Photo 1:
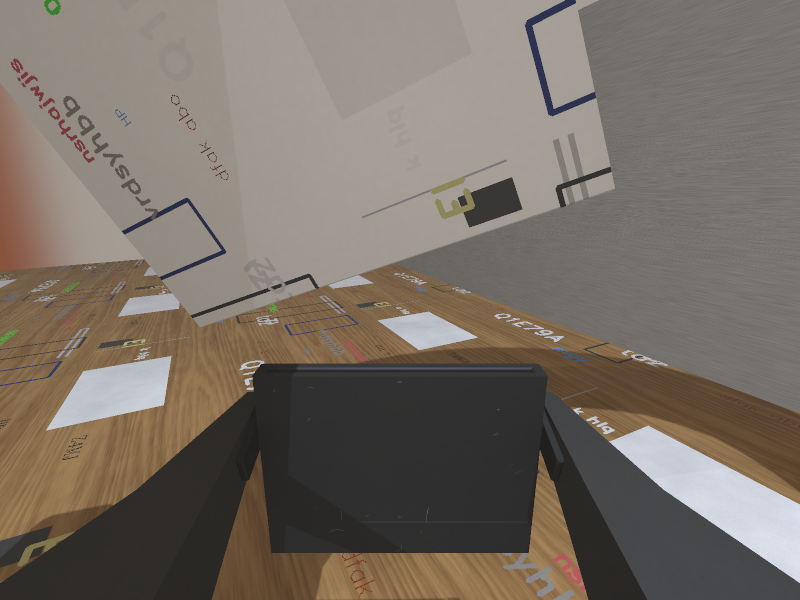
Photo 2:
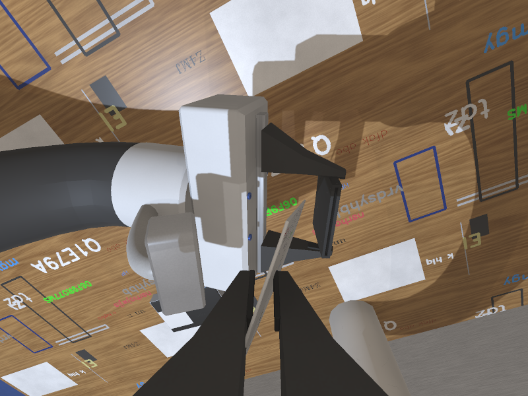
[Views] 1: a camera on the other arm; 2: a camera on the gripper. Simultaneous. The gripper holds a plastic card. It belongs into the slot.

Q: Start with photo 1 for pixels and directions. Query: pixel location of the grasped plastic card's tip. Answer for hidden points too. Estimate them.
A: (363, 272)
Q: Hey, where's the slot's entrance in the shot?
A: (399, 369)
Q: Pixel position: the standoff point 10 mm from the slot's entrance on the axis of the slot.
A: (399, 323)
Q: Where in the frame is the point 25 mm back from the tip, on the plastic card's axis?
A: (237, 44)
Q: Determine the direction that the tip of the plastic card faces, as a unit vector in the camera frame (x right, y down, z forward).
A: [0.42, 0.80, 0.43]
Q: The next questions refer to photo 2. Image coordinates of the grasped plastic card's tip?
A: (289, 243)
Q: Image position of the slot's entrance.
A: (331, 224)
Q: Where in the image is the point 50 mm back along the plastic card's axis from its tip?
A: (275, 272)
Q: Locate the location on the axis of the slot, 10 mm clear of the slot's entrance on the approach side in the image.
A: (334, 233)
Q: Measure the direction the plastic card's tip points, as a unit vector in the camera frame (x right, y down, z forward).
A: [0.20, -0.06, 0.98]
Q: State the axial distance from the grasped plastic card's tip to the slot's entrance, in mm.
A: 26.7 mm
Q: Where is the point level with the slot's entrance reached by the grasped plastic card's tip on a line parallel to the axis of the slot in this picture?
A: (286, 218)
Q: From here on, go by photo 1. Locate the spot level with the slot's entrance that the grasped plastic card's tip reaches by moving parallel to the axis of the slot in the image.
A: (368, 466)
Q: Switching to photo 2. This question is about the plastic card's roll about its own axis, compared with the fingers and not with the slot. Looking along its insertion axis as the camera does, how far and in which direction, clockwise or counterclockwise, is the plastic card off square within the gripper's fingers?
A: It's 18° clockwise off square in the fingers.
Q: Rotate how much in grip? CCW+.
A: +18°
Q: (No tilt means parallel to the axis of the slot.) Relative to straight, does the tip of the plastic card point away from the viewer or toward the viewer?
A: away
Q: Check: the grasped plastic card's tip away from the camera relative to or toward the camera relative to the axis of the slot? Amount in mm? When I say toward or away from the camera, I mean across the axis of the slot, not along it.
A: Toward, 12.6 mm
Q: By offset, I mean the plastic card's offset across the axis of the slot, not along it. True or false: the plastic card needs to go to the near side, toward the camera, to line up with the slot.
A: False
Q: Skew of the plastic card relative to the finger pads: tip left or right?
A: Right
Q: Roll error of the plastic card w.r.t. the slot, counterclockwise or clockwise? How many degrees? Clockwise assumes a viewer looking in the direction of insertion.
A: Clockwise, 15 deg
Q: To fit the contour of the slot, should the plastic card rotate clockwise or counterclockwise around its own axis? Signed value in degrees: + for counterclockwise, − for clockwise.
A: 15
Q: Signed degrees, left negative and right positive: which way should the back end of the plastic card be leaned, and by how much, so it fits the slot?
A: +4°
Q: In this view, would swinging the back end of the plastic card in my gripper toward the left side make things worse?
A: Yes
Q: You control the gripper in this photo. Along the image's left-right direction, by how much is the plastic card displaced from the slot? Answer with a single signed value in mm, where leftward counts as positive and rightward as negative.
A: +27.6 mm
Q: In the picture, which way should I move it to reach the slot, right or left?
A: right
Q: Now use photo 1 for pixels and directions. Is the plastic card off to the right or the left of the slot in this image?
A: The left
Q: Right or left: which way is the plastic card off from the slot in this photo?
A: It's off to the left.
